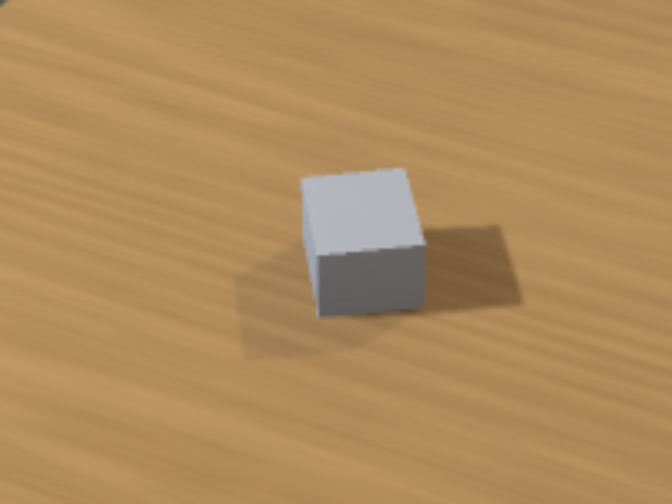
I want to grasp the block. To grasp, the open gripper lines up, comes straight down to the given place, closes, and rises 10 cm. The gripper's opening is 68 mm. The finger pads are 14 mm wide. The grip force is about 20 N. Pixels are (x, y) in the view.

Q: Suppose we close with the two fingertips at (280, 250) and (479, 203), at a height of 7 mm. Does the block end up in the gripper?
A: Yes.
